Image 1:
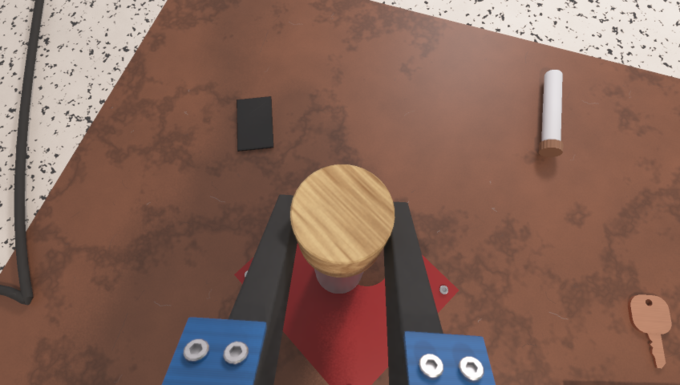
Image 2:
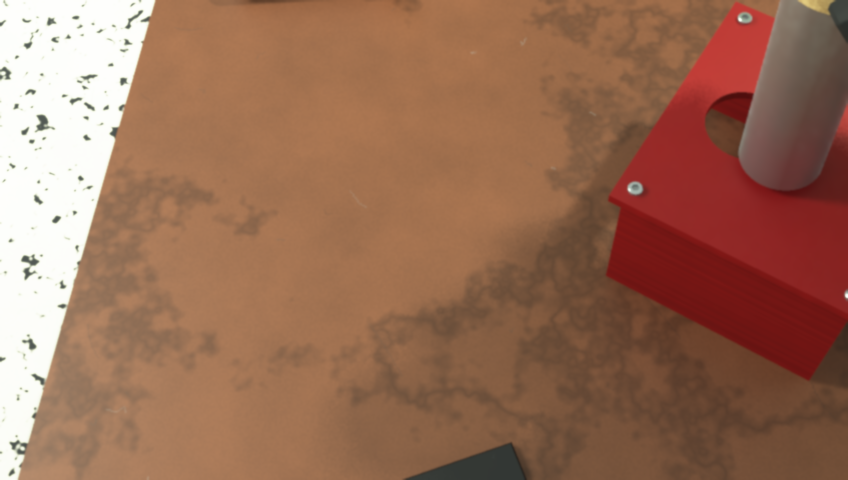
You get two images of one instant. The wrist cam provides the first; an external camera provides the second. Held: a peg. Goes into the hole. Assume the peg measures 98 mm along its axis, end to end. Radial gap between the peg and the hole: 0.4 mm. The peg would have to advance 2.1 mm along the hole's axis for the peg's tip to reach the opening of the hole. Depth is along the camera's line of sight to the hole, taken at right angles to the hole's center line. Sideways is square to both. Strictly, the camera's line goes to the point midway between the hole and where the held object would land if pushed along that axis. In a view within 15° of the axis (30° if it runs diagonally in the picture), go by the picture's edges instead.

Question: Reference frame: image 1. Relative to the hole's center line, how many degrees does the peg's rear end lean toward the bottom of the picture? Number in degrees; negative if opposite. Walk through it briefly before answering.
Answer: Tip at (338, 269)
50 mm back along its center line: (340, 248)
If it were straight, that would be at (334, 251)
The difference has a component of 2.6 px toward the top of the picture
At about 2.54 px/mm, that's 2.6 / 2.54 = 1.0 mm
Its rear end leans asin(1.0 / 50) = 1° that way, so its tip points toward the bottom of the picture
Final answer: -1
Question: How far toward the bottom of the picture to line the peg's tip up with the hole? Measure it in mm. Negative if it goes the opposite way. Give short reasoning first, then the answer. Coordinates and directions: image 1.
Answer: Tip at (338, 269), hole at (366, 261)
Gap along the axis ≈ 2.1 mm
Pushed straight in, it lands at (339, 270)
Its miss has a component of 8.3 px toward the bottom of the picture
Scale that way ≈ 1.96 px/mm
Offset = 8.3 / 1.96 = 4.2 mm
Final answer: -4.2
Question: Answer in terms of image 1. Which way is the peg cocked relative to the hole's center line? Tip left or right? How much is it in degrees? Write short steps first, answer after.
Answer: Tip at (338, 269)
50 mm back along its center line: (340, 248)
If it were straight, that would be at (334, 251)
The difference has a component of 5.6 px right
At about 2.56 px/mm, that's 5.6 / 2.56 = 2.2 mm
Its rear end leans asin(2.2 / 50) = 3° that way, so its tip points left
Final answer: 3° left
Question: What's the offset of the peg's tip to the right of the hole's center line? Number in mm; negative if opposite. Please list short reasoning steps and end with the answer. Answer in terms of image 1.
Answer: Tip at (338, 269), hole at (366, 261)
Gap along the axis ≈ 2.1 mm
Pushed straight in, it lands at (339, 270)
Its miss has a component of 27.6 px left
Scale that way ≈ 1.95 px/mm
Offset = 27.6 / 1.95 = 14.2 mm
Final answer: -14.2
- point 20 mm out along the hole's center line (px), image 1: (367, 254)
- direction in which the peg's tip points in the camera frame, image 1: [-0.01, 0.35, 0.94]
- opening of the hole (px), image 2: (747, 125)
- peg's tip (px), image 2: (780, 156)
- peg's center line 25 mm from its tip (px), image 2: (799, 101)
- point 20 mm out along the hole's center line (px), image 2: (761, 83)
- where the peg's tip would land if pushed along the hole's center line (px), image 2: (779, 160)
